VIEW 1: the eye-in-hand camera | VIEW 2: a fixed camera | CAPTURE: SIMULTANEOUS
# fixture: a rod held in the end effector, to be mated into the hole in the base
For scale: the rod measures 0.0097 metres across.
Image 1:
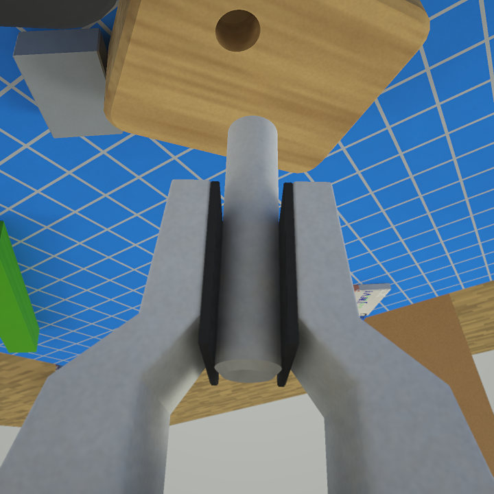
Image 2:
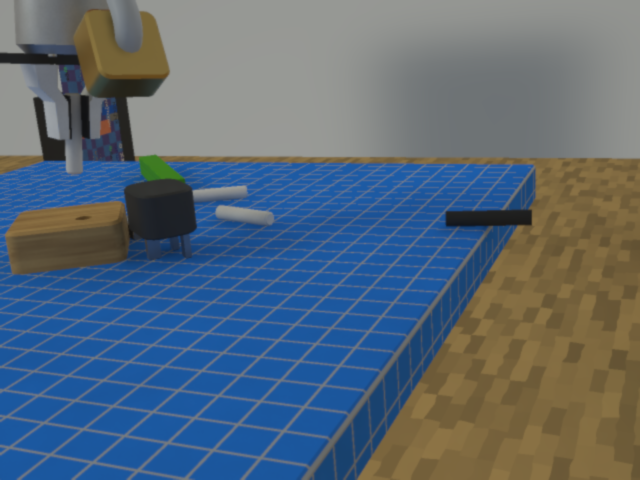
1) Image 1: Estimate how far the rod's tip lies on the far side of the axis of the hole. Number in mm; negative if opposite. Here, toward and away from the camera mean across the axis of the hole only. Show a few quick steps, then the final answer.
Image 1: tip at (252, 130), hole at (237, 31)
Image 2: tip at (74, 173), hole at (83, 217)
Let g be the gap along the axis, d the offset away from image 1's camera, and s the offset to the right in image 1
s ≈ -0.2 mm
In image 1 it looks 17.7 mm out along the axis: 0.56 g + 0.83 d = 17.7
In image 2 it looks 27.4 mm out along the axis: 0.97 g + 0.2 d - 0.1 s = 27.4
Solving: g = 27.7 mm, d = 2.6 mm
Answer: 2.6
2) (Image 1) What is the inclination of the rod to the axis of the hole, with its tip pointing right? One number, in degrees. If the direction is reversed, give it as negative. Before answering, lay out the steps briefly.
Tip at (252, 130)
30 mm back along its center line: (250, 264)
If it were straight, that would be at (273, 262)
The difference has a component of 23.5 px left
At about 6.12 px/mm, that's 23.5 / 6.12 = 3.8 mm
Its back end leans asin(3.8 / 30) = 7° that way, so its tip points right
Answer: 7
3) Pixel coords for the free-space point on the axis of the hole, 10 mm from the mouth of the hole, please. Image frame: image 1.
(242, 60)
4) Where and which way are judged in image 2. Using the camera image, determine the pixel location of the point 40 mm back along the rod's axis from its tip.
(72, 107)
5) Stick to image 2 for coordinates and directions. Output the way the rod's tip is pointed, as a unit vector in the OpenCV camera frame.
[-0.03, 0.98, 0.21]
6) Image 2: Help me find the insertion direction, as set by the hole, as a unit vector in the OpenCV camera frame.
[0.07, 0.96, 0.28]
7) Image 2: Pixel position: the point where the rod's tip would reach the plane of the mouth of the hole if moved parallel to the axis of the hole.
(81, 217)
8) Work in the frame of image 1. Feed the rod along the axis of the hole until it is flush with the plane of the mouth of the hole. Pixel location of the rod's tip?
(238, 43)
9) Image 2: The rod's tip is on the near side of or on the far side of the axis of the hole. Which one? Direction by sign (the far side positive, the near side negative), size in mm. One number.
2.6
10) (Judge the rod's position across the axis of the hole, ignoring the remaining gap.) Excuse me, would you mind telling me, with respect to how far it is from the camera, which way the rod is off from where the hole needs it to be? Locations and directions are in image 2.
Too far from the camera
